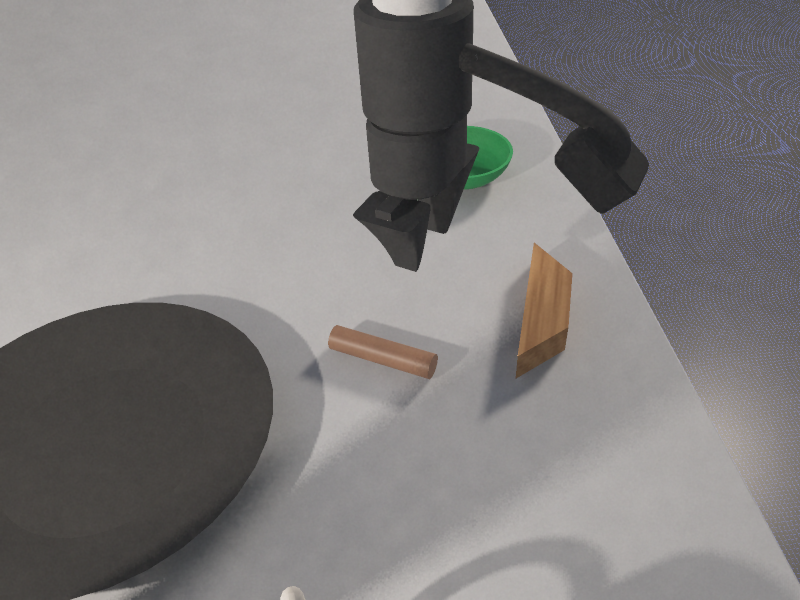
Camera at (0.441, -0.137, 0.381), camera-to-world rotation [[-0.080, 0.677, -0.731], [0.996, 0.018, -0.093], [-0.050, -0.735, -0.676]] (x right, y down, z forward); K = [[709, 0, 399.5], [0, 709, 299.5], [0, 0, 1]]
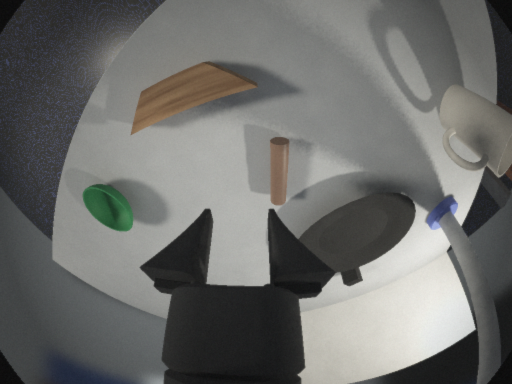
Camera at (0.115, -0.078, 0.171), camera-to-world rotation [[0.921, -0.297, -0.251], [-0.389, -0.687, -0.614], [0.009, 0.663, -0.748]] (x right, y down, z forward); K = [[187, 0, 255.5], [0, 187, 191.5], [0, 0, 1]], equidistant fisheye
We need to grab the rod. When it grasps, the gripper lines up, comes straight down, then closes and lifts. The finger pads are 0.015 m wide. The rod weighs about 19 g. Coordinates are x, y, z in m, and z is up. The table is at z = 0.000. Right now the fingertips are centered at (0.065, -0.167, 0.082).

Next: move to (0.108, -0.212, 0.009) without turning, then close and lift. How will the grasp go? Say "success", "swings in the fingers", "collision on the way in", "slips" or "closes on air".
collision on the way in
